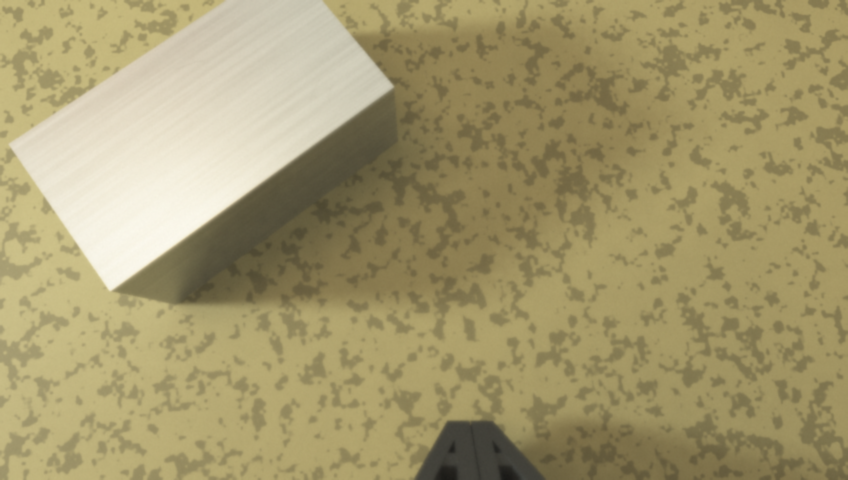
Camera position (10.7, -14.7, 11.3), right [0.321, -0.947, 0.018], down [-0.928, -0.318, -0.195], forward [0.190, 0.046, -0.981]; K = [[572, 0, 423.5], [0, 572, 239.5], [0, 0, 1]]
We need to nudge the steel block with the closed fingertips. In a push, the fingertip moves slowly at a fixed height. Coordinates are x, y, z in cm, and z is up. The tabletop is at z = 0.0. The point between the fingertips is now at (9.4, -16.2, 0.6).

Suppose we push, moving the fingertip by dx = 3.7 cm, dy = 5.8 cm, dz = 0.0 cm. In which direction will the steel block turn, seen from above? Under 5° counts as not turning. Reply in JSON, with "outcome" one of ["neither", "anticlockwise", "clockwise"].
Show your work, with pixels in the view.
The push goes from (468, 454) to (246, 164).
In the view, it goes mostly up.
The center of mass is at (228, 142). Projected to the push's height, it's at (239, 155).
The push's line passes through the center of mass.
Pushing up, through the center of mass, slides it with almost no turn.
Answer: {"outcome": "neither"}
